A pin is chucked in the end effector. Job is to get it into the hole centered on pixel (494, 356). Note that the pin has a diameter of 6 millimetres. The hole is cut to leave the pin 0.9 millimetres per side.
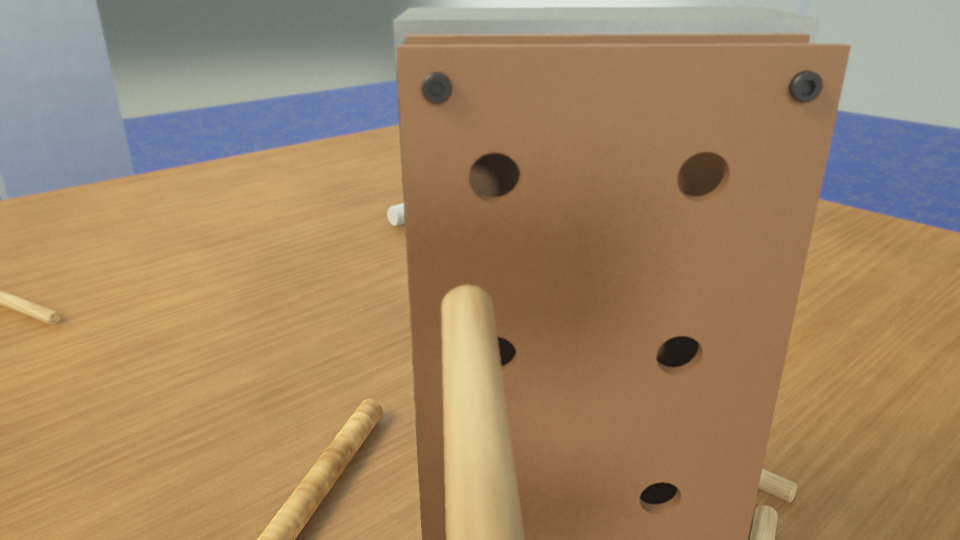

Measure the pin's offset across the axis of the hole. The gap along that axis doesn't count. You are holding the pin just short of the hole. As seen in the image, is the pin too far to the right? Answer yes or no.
No
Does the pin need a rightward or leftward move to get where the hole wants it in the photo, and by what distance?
Rightward, 3.8 mm
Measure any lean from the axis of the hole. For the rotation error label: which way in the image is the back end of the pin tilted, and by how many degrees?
Right, 4°
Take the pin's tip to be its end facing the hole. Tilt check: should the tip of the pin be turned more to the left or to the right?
right
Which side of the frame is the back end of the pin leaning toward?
Right
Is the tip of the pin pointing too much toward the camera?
Yes
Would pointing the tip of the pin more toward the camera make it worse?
Yes
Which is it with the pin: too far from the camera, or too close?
Too close to the camera, 23.9 mm.
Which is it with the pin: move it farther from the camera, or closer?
Move it farther from the camera, 23.9 mm.
